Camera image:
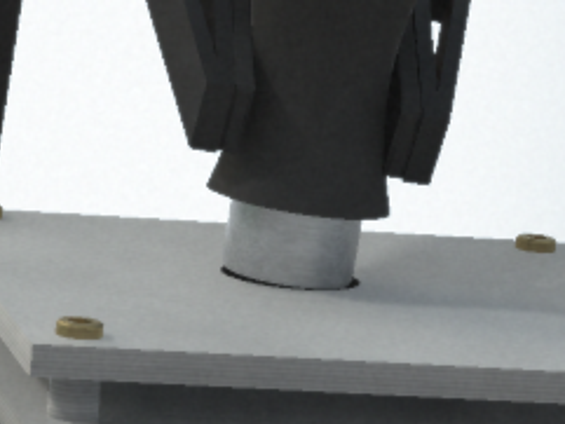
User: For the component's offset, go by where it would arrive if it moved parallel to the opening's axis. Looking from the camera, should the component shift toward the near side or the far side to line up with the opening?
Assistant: Far side

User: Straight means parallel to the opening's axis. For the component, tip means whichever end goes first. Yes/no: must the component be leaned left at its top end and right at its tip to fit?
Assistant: yes
